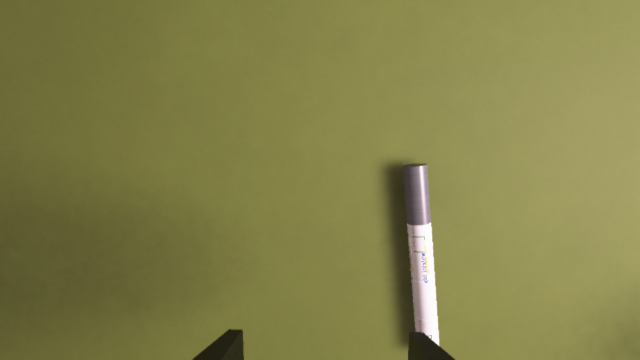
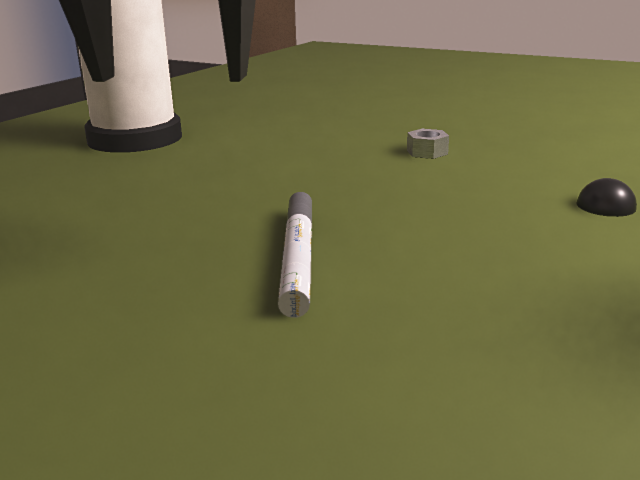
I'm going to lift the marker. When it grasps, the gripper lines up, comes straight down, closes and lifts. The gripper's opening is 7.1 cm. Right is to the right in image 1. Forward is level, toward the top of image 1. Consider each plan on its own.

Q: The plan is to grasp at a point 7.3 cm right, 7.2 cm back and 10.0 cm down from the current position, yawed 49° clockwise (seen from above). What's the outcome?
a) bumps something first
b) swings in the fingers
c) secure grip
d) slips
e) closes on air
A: d

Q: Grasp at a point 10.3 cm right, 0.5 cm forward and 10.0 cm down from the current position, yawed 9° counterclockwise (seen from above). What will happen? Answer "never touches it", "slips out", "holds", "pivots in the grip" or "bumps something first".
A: bumps something first

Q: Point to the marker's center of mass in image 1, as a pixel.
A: (421, 262)

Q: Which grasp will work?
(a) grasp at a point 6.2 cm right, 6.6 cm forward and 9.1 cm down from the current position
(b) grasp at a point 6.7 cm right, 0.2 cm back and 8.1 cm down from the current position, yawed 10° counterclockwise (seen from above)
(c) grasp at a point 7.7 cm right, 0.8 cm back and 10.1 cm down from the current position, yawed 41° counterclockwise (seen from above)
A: (c)

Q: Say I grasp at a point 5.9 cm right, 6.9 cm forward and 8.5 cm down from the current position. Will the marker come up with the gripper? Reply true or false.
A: false

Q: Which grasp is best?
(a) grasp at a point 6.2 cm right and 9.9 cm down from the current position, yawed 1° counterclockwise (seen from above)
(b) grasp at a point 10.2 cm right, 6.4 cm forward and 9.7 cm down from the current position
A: (a)

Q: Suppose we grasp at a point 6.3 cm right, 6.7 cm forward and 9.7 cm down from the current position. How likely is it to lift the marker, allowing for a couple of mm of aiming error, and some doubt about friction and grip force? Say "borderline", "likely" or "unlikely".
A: borderline

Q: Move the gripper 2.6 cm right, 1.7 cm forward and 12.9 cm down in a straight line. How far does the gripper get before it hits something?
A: About 9.5 cm
